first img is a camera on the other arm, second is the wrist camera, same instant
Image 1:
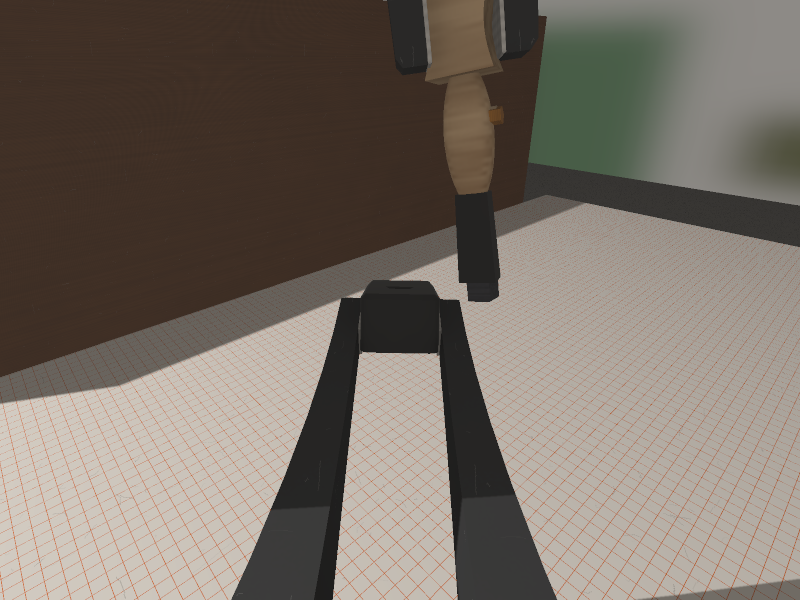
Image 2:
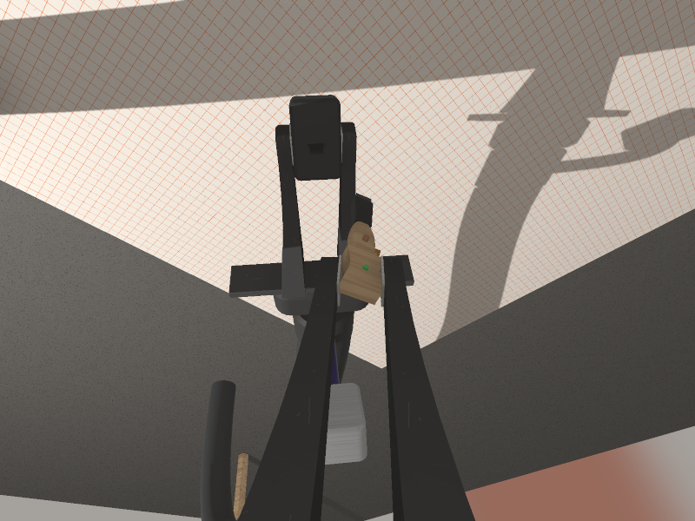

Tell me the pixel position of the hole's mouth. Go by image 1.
[399, 287]

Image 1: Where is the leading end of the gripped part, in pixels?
[481, 299]

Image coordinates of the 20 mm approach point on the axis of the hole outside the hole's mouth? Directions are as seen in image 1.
[400, 219]

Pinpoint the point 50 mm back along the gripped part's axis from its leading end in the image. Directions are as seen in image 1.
[464, 75]

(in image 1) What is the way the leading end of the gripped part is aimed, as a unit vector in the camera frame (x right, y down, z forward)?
[0.13, 0.95, 0.29]

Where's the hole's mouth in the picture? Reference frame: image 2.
[316, 148]

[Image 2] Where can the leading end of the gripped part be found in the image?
[362, 199]

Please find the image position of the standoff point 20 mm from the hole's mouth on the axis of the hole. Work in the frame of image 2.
[318, 159]

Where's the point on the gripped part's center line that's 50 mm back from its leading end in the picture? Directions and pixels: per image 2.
[361, 260]

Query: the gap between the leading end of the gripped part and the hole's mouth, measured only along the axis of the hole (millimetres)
0.6 mm

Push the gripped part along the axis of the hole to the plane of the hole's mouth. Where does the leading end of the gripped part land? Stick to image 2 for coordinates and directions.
[361, 198]

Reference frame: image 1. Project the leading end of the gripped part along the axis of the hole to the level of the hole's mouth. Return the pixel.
[481, 301]

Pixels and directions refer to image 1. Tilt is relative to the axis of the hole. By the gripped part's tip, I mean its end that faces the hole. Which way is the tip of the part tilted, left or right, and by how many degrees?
Right, 7 degrees

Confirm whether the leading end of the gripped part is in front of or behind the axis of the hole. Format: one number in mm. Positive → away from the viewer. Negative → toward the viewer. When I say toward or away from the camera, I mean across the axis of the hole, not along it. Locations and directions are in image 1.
-22.3

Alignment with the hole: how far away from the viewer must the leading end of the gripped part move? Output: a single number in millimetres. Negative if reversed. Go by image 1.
+22.3

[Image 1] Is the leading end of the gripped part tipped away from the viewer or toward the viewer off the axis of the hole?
away

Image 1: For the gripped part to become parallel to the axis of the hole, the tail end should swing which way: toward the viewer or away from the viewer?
away

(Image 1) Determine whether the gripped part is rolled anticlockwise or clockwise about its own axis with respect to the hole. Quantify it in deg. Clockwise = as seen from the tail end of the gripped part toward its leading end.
clockwise, 25 degrees

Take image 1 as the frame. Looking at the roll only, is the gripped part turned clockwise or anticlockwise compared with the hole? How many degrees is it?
clockwise, 25 degrees

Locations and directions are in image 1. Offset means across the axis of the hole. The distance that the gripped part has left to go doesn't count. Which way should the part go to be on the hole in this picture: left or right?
left

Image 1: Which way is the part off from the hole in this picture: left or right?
right

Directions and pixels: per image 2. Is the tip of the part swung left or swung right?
It's swung right.

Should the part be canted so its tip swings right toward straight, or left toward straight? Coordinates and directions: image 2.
Left
